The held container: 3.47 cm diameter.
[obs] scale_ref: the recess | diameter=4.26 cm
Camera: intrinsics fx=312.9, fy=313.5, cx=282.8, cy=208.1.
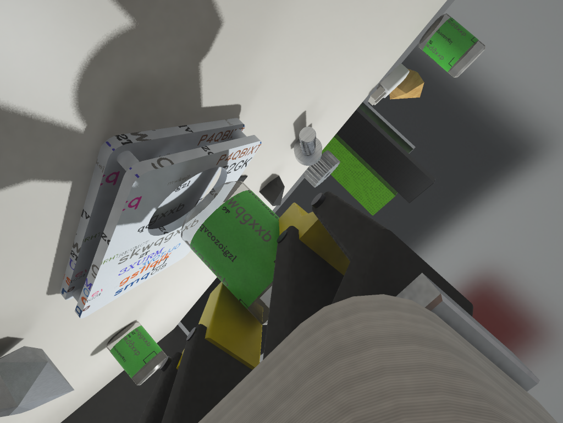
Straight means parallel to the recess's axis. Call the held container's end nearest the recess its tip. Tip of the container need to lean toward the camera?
Yes
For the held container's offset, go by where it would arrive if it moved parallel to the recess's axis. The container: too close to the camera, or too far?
Too close
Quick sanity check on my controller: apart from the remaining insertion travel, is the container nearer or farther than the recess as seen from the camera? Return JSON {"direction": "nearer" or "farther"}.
{"direction": "nearer"}
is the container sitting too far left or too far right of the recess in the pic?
too far right
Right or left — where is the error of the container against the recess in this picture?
Right
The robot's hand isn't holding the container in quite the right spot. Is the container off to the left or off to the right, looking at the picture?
It's off to the right.
